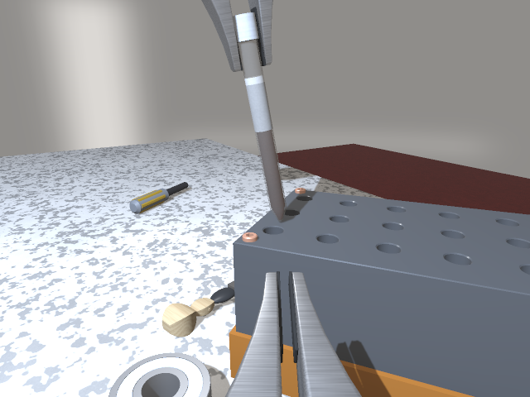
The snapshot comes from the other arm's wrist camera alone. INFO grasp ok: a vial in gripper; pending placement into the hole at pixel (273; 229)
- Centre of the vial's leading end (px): (280, 220)
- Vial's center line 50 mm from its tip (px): (261, 118)
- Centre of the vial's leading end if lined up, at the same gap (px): (273, 228)
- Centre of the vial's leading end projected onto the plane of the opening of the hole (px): (280, 222)

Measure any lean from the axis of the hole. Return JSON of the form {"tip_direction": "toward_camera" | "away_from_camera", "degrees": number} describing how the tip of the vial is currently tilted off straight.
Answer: {"tip_direction": "away_from_camera", "degrees": 4}

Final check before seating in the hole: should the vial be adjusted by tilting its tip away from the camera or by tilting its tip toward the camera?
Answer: It should be adjusted by tilting its tip 4° toward the camera.

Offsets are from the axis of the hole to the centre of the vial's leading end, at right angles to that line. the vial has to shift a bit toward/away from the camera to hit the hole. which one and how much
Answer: toward, 9.3 mm

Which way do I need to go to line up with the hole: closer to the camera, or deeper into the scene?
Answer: Closer to the camera.

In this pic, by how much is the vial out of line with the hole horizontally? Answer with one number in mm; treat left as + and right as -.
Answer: -3.4 mm

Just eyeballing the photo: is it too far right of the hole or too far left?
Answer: It's too far right.

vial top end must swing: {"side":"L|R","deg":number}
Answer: {"side":"R","deg":10}
